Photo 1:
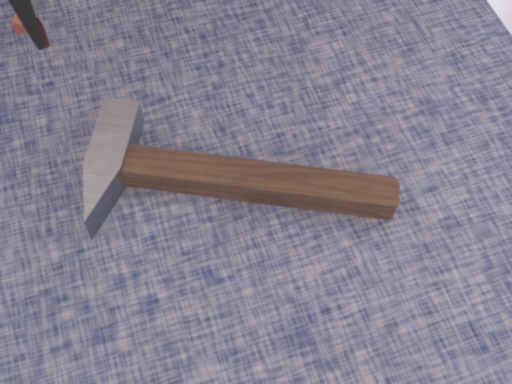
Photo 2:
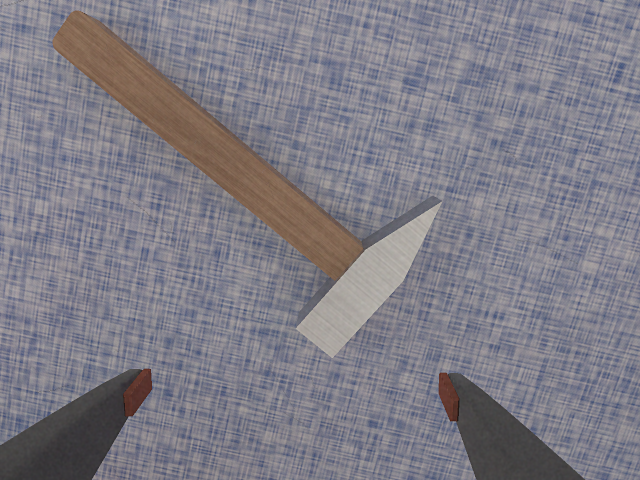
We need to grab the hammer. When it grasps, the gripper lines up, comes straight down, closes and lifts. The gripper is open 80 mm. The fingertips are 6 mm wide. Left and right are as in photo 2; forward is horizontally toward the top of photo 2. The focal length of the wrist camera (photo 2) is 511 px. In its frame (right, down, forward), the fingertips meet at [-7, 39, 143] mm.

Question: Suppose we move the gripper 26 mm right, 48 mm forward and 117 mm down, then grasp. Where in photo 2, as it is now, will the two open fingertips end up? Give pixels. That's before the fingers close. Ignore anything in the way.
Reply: [281, 176] and [446, 177]

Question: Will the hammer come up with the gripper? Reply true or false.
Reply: false

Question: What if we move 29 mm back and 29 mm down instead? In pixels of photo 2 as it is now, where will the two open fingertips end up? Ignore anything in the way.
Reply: [186, 416] and [417, 420]
